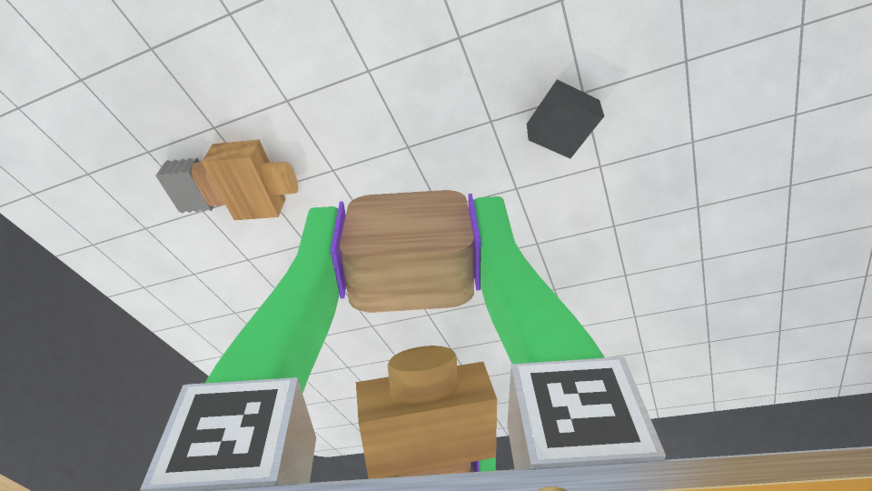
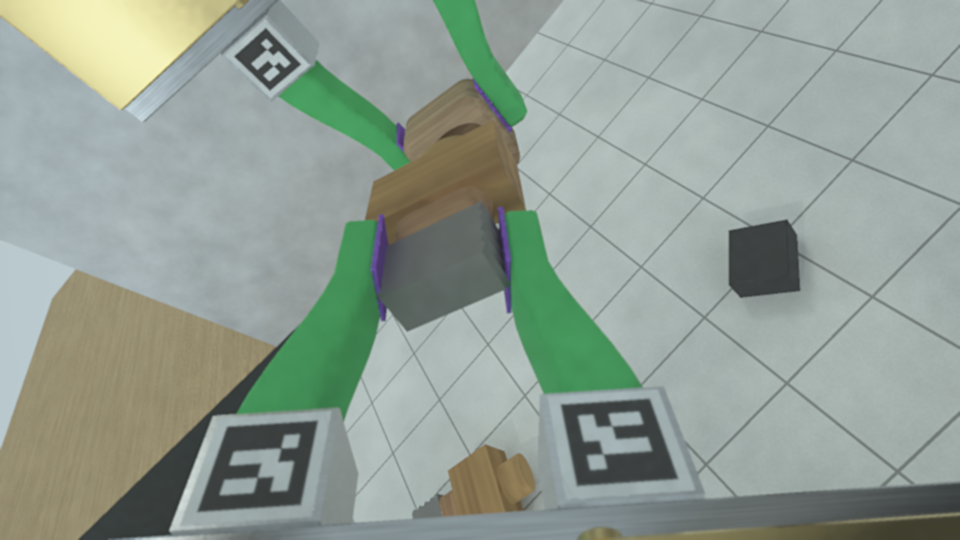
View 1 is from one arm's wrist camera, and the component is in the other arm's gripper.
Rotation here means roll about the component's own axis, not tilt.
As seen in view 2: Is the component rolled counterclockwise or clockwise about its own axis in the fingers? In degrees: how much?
counterclockwise, 25°

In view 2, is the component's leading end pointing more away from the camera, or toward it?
away

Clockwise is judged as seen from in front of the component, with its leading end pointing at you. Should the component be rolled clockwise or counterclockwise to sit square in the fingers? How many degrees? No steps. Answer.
counterclockwise, 25°
